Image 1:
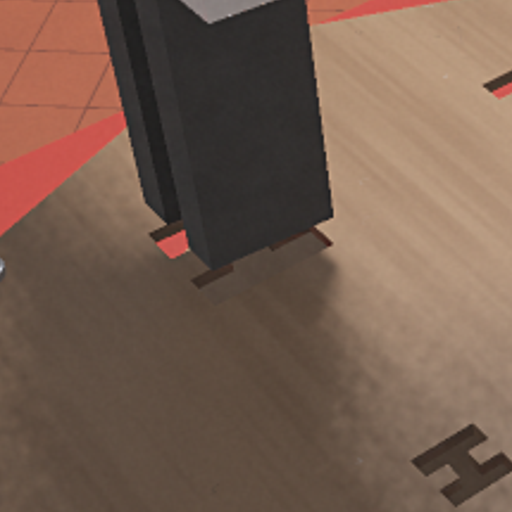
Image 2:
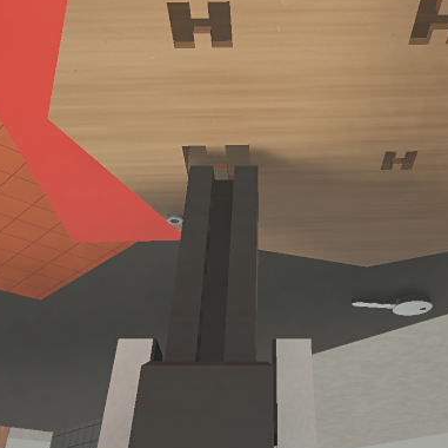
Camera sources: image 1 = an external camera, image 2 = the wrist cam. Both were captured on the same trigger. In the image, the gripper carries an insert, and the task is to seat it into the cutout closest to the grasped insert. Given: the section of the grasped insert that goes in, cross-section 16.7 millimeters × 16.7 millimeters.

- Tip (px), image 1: (239, 209)
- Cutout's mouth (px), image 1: (240, 239)
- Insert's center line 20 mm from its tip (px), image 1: (213, 70)
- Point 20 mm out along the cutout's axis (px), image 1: (207, 113)
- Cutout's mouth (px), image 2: (217, 164)
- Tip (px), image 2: (225, 185)
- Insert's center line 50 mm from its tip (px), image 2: (210, 406)
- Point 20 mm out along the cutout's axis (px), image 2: (214, 234)
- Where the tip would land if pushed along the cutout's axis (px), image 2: (226, 164)
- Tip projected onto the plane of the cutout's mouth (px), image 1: (249, 248)
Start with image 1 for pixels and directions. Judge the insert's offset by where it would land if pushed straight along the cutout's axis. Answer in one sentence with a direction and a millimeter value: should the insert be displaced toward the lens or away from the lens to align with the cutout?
It should be displaced 2 mm away from the lens.
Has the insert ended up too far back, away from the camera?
No
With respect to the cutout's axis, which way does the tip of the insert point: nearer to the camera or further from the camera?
Nearer
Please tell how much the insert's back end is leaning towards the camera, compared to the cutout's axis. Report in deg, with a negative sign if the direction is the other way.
-3
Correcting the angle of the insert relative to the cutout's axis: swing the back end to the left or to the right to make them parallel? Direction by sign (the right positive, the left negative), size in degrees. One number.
-3
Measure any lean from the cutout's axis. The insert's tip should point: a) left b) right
b
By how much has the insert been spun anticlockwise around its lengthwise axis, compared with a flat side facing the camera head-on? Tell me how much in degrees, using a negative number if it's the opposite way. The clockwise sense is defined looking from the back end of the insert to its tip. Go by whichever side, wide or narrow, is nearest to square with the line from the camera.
24
